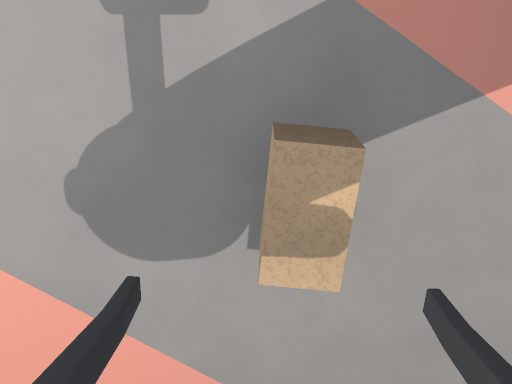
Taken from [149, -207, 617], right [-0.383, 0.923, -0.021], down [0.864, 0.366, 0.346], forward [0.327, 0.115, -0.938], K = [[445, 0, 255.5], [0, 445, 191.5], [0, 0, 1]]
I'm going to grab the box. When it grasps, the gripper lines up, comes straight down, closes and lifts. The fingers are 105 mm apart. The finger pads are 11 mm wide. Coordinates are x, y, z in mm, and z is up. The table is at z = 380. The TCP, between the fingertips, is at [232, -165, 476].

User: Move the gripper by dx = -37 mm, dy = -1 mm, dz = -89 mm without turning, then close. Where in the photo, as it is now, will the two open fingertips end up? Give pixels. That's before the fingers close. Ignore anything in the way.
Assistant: [204, 141] and [402, 149]

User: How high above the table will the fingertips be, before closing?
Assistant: 7 mm

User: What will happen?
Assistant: It's held firmly, and lifts cleanly.
